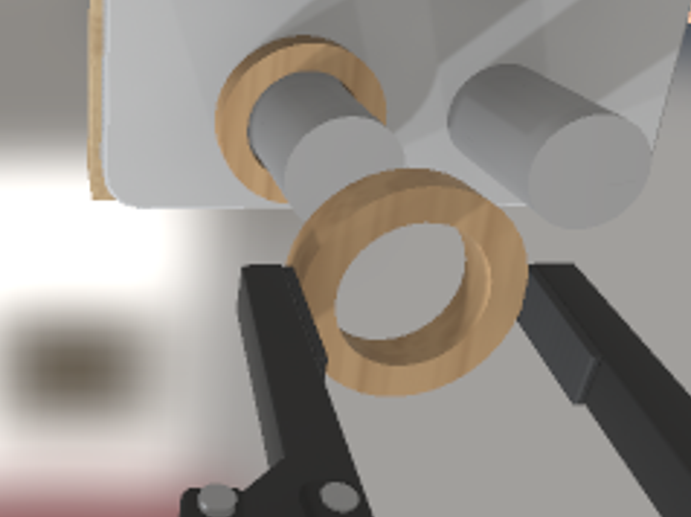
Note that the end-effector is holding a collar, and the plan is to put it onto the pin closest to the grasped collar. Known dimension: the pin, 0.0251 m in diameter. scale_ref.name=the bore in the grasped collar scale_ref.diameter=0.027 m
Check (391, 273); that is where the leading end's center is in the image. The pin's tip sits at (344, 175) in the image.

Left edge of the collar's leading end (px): (282, 276)
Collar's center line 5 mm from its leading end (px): (402, 284)
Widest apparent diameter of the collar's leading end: 229 px
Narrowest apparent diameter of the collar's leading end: 188 px
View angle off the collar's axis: 33°
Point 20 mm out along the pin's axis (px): (373, 209)
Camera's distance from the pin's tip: 21.9 cm
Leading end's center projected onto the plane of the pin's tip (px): (339, 206)
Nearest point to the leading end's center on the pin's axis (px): (397, 238)
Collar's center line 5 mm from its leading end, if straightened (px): (400, 284)
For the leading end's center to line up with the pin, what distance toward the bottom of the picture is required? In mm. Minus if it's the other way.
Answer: -6.8
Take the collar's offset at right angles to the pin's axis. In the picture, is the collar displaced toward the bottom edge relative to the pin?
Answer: Yes
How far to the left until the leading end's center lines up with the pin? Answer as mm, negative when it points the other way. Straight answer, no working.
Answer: -0.2
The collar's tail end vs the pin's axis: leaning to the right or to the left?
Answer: Right
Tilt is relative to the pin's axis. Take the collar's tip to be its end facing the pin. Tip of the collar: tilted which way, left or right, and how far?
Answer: 4° to the left
